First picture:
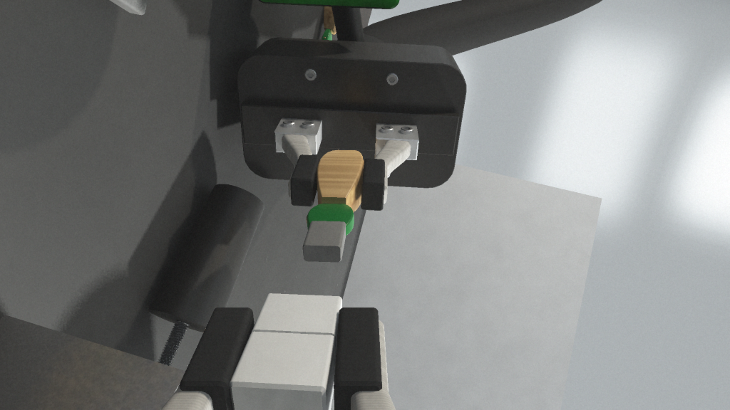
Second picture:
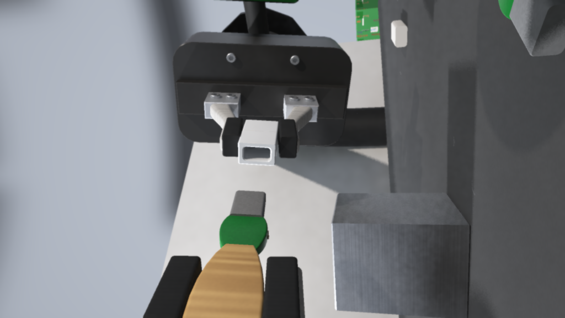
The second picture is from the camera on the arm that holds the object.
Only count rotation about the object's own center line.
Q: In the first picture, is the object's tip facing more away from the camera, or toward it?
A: Toward

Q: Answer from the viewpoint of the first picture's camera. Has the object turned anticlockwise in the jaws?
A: Yes

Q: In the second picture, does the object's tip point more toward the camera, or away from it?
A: Away
